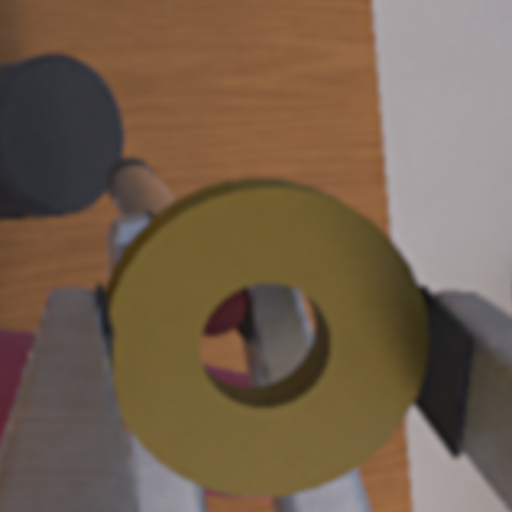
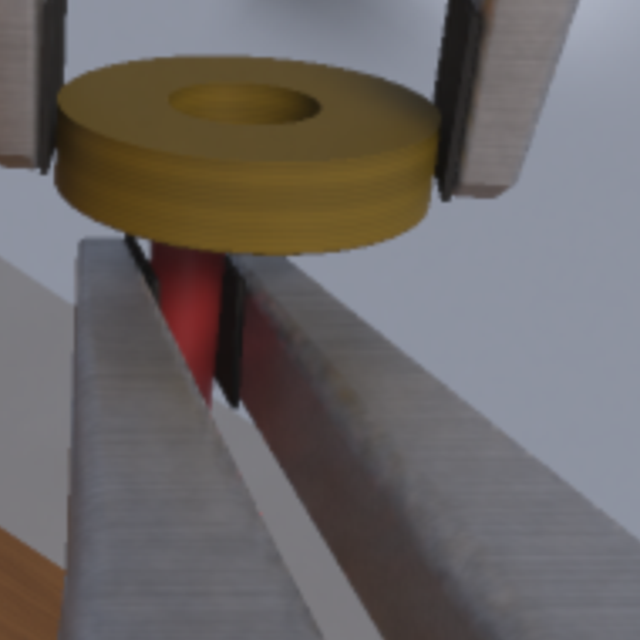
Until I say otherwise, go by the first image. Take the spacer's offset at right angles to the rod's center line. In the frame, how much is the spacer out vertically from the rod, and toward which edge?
2 mm, toward the bottom edge
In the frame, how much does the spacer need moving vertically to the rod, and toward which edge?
2 mm, toward the top edge
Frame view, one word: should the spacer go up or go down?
up
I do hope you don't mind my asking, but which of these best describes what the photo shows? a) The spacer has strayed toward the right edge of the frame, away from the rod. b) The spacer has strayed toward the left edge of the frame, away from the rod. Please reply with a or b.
a
